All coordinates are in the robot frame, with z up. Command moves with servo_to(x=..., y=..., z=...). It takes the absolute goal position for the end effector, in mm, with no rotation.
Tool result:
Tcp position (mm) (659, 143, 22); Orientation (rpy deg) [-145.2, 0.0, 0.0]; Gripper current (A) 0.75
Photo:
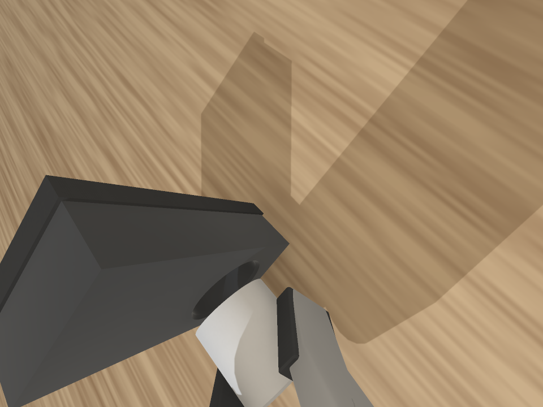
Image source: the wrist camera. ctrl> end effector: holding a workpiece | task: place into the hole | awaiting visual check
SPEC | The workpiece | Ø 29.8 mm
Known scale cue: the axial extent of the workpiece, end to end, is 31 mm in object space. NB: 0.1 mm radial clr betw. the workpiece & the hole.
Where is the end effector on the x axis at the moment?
659
